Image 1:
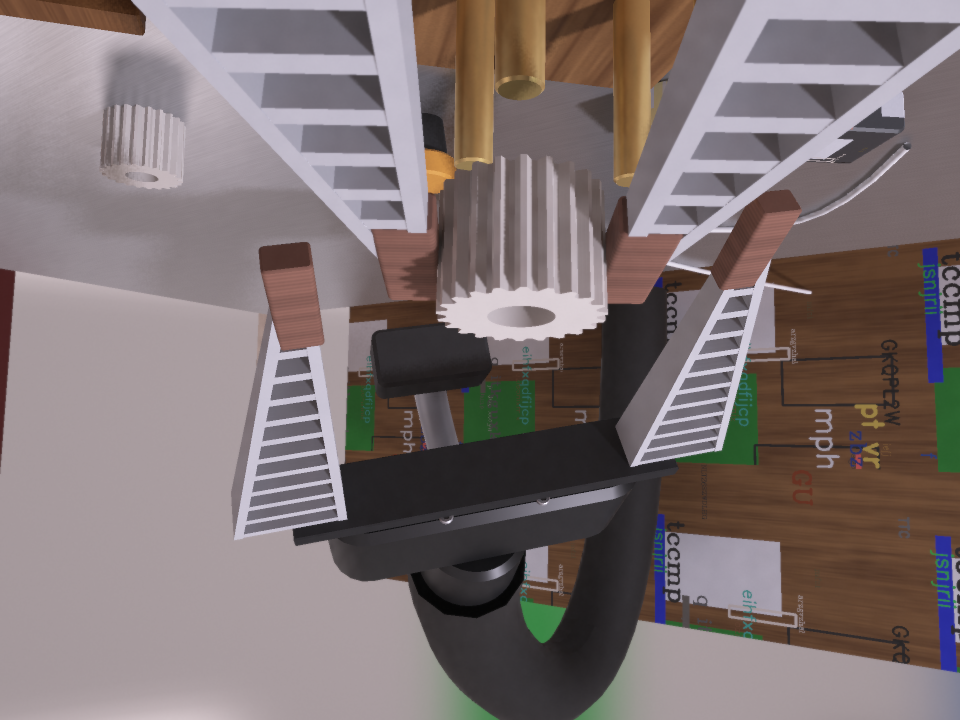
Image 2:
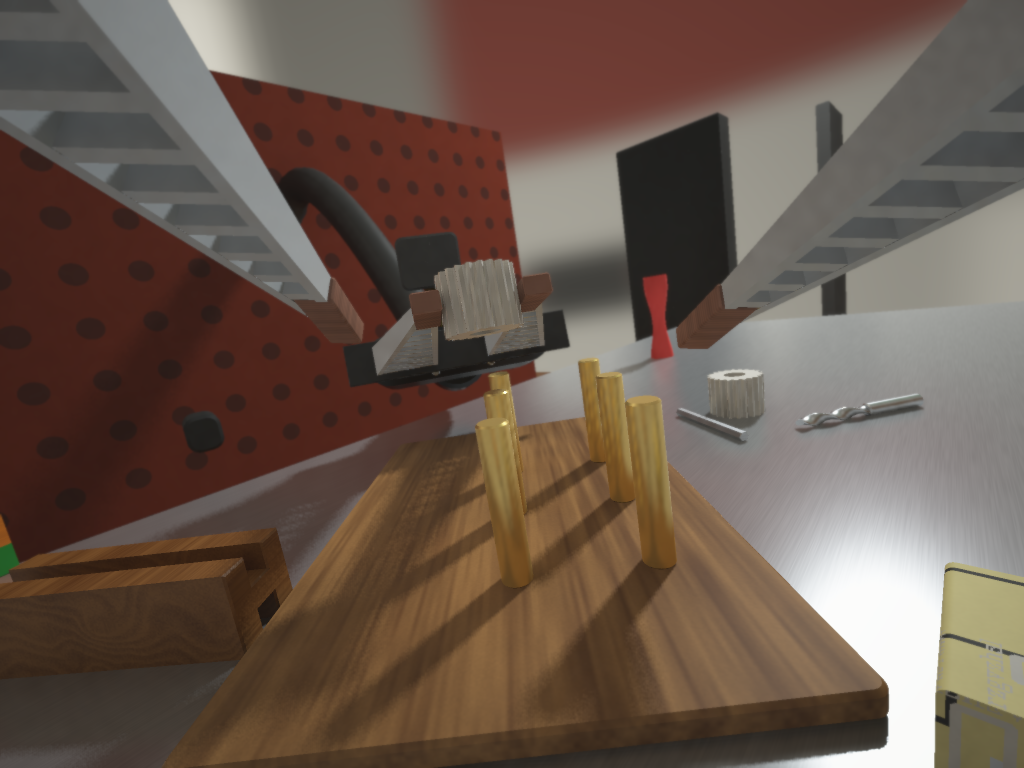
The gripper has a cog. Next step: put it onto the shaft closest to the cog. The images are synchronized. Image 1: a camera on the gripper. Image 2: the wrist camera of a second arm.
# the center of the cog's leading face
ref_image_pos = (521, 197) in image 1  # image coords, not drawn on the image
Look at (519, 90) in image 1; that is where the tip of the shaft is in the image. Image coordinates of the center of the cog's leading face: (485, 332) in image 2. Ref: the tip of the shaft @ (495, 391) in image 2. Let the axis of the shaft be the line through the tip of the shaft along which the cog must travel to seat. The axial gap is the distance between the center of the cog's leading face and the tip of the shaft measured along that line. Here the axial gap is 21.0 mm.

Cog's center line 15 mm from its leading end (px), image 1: (521, 278)
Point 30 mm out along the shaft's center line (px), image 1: (518, 253)
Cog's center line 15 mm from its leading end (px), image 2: (477, 290)
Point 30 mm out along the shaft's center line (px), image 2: (481, 306)
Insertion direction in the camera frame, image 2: [0.16, 0.97, 0.17]
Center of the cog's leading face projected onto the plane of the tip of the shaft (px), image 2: (494, 389)
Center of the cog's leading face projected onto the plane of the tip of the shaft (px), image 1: (522, 80)
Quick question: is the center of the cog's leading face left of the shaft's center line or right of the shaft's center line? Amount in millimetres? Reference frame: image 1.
0 mm
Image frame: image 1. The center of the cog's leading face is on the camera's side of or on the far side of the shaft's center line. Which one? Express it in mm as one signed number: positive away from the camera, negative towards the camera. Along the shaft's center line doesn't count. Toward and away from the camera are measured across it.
-4
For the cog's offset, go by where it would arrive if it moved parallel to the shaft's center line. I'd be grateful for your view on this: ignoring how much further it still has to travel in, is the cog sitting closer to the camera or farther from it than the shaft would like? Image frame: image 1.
closer
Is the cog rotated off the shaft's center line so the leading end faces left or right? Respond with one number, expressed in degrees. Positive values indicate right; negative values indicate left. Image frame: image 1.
0
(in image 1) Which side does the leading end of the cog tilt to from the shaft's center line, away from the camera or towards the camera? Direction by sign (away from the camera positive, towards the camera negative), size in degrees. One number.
9
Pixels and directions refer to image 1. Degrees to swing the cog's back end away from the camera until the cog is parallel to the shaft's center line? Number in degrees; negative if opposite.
9
